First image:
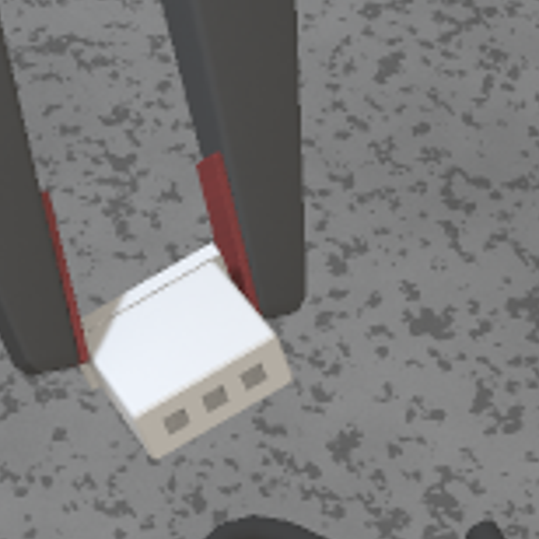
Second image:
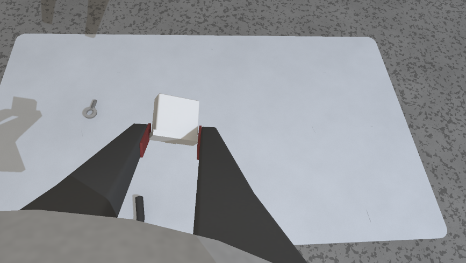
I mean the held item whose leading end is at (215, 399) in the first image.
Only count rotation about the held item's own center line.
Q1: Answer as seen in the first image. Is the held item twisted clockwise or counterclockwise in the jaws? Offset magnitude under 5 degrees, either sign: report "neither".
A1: Counterclockwise
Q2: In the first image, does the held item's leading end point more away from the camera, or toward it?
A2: Toward
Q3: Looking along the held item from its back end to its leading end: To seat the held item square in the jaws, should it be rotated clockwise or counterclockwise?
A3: Counterclockwise
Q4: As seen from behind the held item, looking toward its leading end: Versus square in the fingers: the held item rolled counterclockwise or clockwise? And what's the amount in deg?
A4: Clockwise, 21 degrees
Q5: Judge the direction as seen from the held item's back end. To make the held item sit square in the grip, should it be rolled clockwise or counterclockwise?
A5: Counterclockwise
